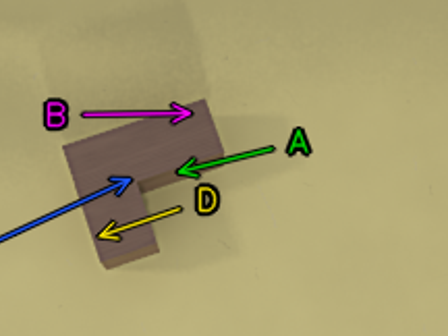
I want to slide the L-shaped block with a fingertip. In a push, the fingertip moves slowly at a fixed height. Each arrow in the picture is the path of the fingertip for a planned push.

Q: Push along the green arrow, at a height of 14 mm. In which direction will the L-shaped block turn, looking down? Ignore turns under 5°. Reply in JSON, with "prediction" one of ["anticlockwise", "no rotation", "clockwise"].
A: {"prediction": "no rotation"}
